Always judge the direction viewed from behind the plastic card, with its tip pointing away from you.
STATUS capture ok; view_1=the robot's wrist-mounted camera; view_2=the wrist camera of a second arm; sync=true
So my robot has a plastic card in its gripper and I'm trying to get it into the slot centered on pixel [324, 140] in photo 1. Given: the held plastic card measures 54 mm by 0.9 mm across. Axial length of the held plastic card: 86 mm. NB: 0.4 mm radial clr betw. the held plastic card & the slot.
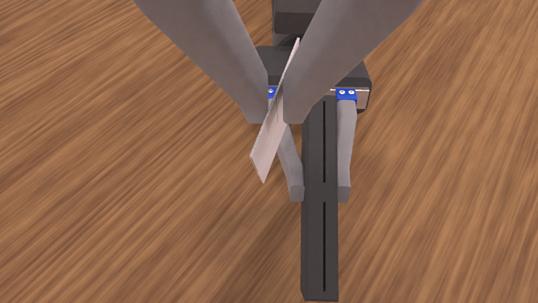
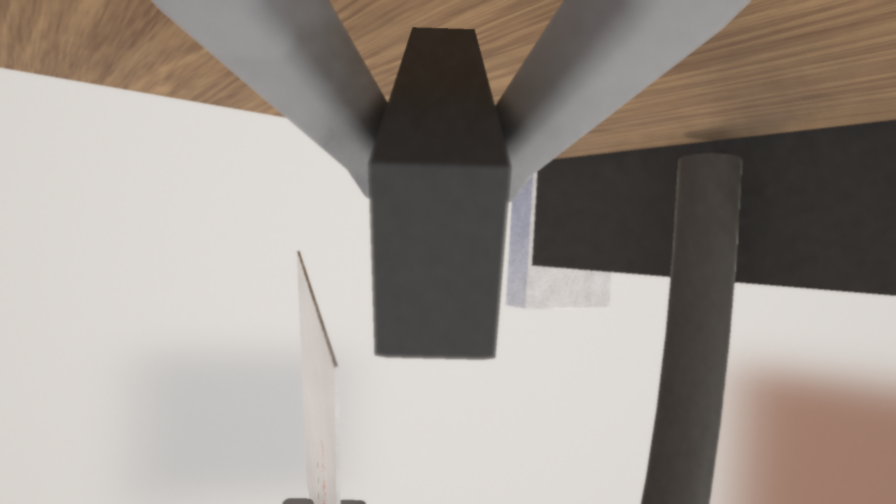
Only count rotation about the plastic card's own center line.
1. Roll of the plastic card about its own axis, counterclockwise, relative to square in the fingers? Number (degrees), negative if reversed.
-20.4

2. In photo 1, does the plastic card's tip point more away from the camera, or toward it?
away

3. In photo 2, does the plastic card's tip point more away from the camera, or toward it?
toward

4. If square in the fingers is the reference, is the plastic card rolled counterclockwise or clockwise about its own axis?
clockwise
